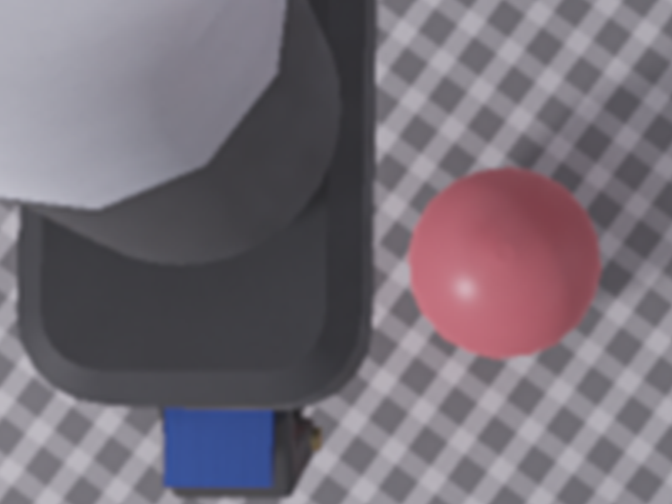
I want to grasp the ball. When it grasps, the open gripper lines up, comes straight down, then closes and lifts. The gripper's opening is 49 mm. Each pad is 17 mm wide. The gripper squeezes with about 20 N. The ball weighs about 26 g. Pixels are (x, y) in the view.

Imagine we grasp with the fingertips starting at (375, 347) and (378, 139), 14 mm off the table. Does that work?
No.
